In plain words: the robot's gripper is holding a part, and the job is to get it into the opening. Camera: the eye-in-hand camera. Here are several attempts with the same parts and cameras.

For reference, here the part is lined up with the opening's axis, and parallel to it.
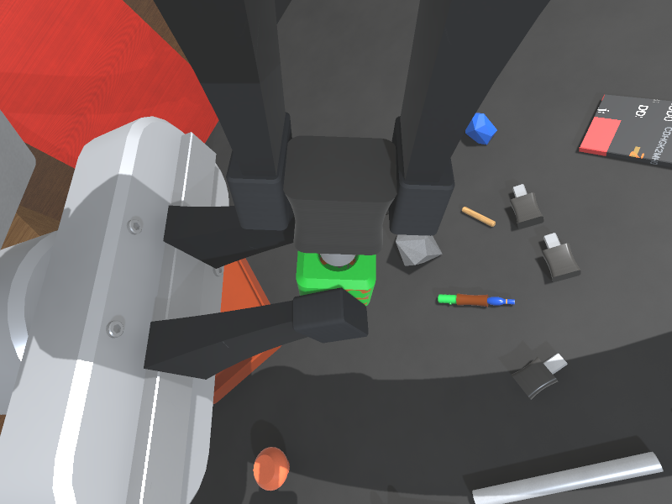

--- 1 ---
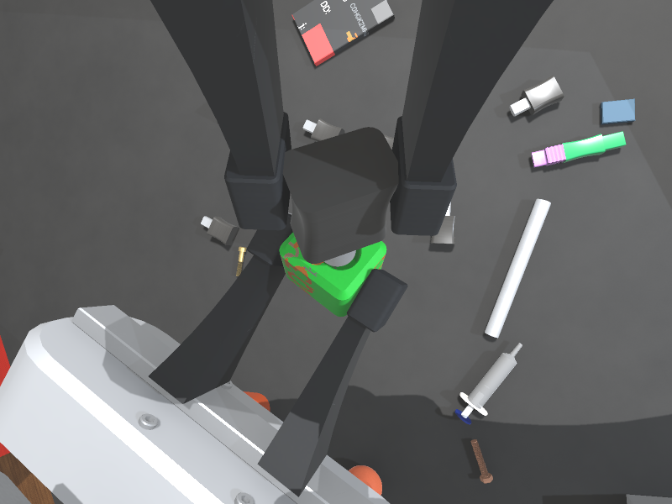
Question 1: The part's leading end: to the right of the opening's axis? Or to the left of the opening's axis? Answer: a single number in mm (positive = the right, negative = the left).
-1
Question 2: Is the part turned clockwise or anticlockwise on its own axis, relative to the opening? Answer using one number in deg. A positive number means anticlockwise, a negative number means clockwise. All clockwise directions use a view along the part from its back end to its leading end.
-30.3
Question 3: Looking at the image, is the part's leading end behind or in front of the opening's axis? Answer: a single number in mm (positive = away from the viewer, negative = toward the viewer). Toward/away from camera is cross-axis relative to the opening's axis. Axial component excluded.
-1
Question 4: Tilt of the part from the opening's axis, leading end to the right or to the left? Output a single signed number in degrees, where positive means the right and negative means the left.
-0.2

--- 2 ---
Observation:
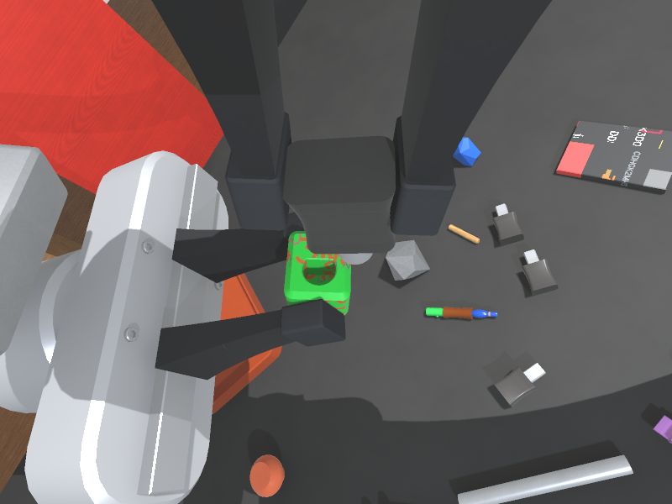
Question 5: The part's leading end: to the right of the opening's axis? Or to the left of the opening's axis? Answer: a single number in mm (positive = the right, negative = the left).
11
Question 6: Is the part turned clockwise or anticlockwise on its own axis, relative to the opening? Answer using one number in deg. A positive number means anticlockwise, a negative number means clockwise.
0.0
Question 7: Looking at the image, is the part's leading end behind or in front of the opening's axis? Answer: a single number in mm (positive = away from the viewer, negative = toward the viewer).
-4
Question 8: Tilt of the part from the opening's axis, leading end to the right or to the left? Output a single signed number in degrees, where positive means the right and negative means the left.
8.1

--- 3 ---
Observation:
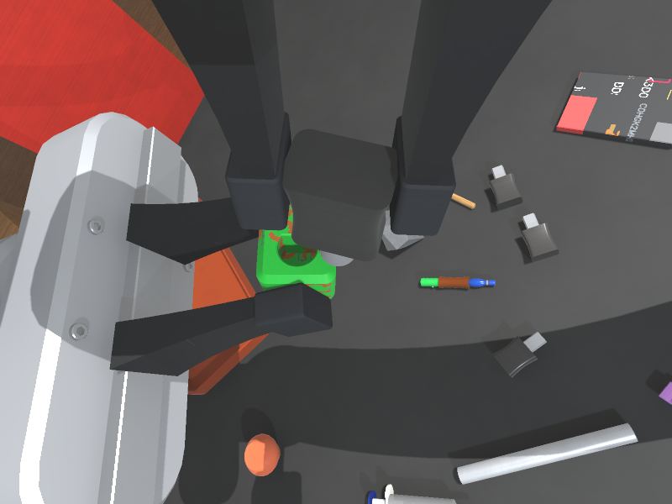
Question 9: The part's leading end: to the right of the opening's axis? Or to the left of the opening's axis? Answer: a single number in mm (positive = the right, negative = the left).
11
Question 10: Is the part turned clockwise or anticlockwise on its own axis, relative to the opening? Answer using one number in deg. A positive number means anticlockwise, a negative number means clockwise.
-15.6
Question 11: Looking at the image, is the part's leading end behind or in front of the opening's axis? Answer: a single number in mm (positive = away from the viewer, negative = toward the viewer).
-2
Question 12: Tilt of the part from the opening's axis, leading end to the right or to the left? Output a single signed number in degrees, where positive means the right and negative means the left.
0.1

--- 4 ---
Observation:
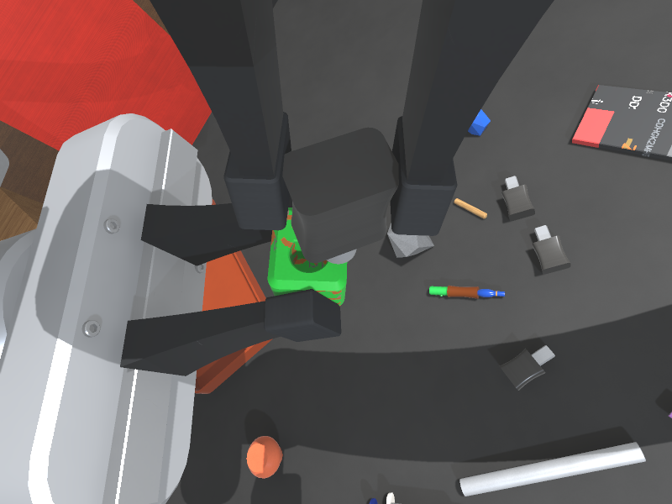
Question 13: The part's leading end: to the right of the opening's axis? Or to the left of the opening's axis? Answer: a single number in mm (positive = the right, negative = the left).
8
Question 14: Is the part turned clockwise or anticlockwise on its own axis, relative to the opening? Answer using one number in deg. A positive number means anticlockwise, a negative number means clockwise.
23.7
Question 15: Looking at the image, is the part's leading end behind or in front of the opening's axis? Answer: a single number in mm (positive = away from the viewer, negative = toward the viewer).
0
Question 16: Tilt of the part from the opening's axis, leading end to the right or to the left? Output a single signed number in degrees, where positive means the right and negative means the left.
0.0
